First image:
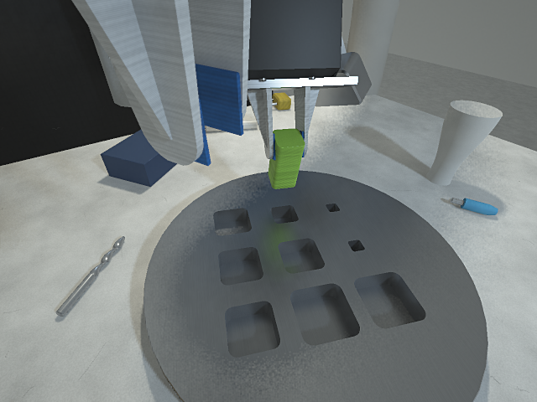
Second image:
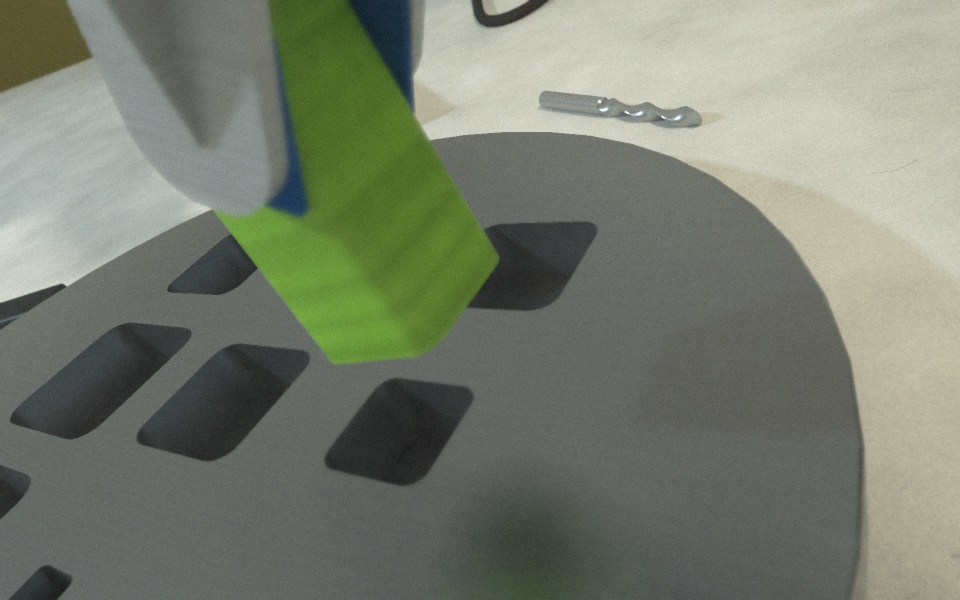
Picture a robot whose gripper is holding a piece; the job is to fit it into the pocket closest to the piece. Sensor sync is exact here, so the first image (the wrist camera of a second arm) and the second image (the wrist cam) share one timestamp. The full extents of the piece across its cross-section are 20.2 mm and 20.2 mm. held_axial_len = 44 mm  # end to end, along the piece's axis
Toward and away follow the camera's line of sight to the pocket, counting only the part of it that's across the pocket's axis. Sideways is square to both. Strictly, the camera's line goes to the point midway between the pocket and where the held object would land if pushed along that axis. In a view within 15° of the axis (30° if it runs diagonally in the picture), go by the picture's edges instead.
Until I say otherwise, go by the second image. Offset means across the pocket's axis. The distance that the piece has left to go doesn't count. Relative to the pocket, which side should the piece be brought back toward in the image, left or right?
Left
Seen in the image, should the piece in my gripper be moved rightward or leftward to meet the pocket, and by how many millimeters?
Leftward, 10 mm
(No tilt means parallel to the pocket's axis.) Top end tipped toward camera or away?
away
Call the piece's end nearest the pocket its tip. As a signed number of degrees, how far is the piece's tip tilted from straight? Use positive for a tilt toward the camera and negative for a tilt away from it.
+9°
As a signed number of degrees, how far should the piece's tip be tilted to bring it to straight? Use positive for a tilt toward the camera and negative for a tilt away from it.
-9°
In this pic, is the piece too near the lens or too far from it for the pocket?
Too near
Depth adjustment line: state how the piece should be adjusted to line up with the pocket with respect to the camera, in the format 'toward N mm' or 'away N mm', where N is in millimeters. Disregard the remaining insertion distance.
away 12 mm
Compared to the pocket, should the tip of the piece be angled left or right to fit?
Left.
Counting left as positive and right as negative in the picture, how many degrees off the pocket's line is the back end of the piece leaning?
7°
